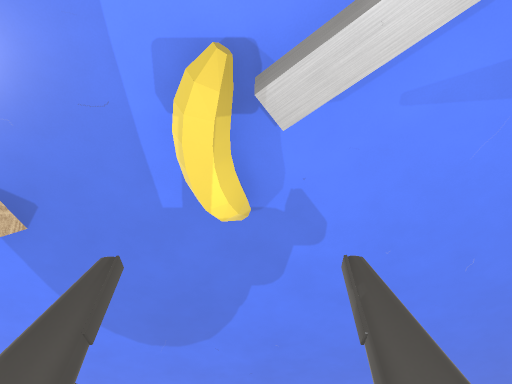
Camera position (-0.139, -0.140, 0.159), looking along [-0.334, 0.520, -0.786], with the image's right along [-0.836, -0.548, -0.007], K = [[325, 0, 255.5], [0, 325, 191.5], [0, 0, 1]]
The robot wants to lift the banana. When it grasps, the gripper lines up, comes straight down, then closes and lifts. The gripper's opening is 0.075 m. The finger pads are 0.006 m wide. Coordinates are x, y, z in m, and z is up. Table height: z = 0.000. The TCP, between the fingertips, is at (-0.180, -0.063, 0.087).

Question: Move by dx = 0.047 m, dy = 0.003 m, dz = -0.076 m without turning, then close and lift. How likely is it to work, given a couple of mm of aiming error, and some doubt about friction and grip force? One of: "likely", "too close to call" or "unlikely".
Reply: too close to call

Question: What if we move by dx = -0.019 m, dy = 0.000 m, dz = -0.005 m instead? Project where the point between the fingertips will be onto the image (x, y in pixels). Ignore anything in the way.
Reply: (277, 269)

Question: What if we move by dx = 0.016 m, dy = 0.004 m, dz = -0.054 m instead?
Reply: (205, 160)
